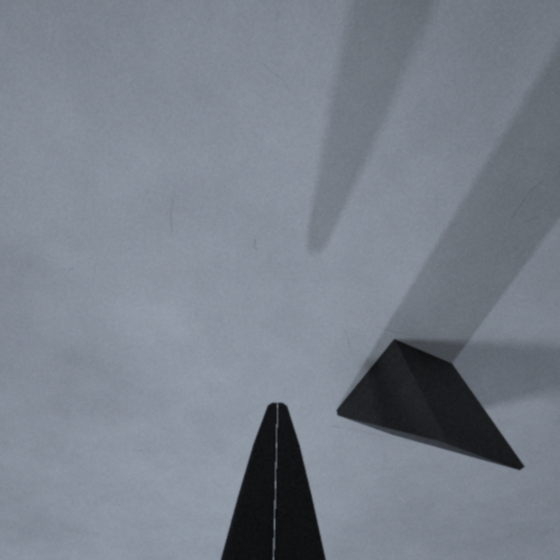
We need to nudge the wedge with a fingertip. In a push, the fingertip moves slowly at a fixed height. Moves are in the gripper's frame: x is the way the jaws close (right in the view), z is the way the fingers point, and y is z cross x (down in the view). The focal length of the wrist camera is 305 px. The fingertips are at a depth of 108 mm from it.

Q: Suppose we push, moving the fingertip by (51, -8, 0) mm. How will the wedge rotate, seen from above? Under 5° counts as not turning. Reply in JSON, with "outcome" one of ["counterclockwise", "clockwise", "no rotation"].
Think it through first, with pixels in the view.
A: The push goes from (277, 406) to (426, 393).
In the view, it goes mostly right.
The center of mass is at (413, 406). Projected to the push's height, it's at (421, 424).
The push's line passes above the center of mass.
Pushing right, above the center of mass, turns it clockwise.
Answer: {"outcome": "clockwise"}

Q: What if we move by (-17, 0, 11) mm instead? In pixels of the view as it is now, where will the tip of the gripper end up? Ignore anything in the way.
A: (233, 381)

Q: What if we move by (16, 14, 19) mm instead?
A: (315, 395)
